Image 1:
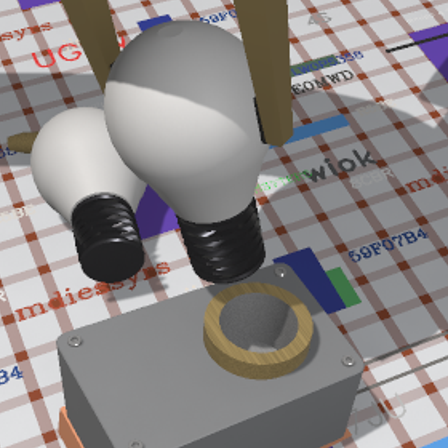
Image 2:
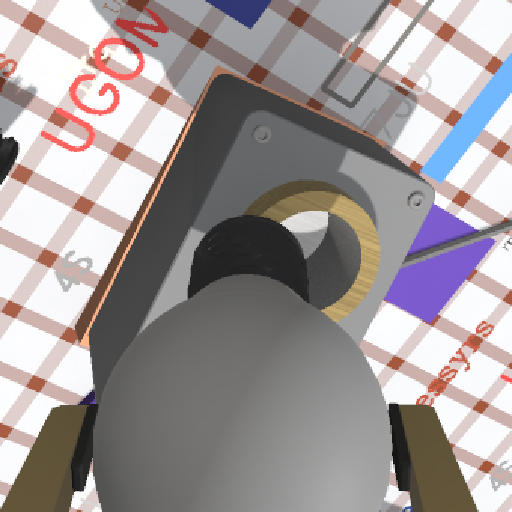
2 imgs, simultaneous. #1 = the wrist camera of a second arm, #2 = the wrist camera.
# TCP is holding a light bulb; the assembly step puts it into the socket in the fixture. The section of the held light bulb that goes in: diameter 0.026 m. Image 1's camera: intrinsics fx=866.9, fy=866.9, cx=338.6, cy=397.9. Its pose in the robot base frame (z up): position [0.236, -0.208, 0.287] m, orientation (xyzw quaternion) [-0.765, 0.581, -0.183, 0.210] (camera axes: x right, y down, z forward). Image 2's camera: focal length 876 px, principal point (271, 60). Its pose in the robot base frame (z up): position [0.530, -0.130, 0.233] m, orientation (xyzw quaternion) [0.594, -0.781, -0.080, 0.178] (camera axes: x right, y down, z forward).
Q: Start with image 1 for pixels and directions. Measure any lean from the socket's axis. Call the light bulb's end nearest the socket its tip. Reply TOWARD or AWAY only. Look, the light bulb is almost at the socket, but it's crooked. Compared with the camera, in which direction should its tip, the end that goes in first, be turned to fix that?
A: AWAY
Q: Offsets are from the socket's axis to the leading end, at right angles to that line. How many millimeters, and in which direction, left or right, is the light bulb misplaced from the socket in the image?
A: 12.3 mm, left
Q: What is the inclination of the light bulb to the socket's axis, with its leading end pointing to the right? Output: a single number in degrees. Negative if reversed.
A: +15
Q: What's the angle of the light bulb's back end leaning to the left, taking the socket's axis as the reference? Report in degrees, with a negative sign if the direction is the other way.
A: +15
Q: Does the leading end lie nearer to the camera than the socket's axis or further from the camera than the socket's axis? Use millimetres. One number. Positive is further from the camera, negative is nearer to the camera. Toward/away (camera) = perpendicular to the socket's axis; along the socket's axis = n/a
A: +15.1
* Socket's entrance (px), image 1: (259, 322)
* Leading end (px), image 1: (229, 259)
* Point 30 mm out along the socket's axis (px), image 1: (267, 257)
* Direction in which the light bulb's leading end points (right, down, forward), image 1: [0.10, 0.64, 0.76]
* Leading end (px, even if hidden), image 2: (249, 264)
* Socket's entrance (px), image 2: (310, 262)
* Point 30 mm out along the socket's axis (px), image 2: (351, 322)
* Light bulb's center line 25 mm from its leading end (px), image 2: (247, 329)
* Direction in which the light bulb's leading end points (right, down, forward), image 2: [0.00, -0.29, 0.96]
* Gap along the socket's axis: 12.2 mm
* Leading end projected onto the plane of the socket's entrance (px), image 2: (237, 242)
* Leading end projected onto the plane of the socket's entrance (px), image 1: (226, 285)
